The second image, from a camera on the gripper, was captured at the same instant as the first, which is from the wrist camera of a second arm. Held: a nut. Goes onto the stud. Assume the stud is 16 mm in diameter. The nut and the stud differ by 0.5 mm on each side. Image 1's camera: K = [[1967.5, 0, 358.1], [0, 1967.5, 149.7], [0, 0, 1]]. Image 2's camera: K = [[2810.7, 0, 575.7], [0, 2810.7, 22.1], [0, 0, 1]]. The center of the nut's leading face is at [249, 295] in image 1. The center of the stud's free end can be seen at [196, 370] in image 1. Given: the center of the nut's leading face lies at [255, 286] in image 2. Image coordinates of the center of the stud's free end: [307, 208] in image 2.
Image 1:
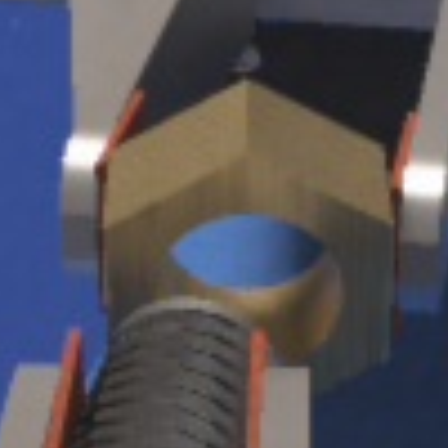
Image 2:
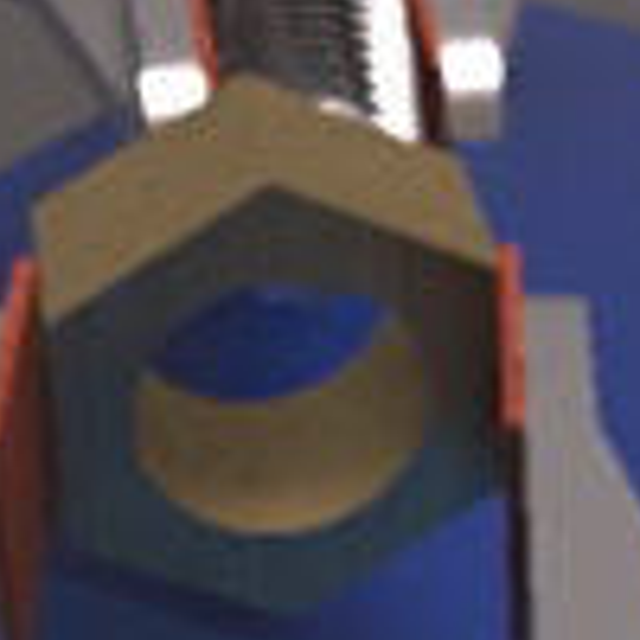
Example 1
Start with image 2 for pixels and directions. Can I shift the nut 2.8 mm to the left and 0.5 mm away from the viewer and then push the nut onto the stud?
Not yet. That move goes the wrong way. Swing the nut's back end 10° to the left, pivoting on its leading end. Move the nut 2.8 mm to the right and 0.5 mm away from the viewer. Then push it straight on.
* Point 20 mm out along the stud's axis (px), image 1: [238, 247]
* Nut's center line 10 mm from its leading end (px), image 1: [248, 236]
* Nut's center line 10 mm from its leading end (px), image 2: [276, 374]
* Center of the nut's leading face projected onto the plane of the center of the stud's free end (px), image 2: [265, 197]
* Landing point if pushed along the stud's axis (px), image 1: [226, 364]

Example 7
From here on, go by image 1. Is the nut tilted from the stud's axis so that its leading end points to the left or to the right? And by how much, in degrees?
Right, 10°
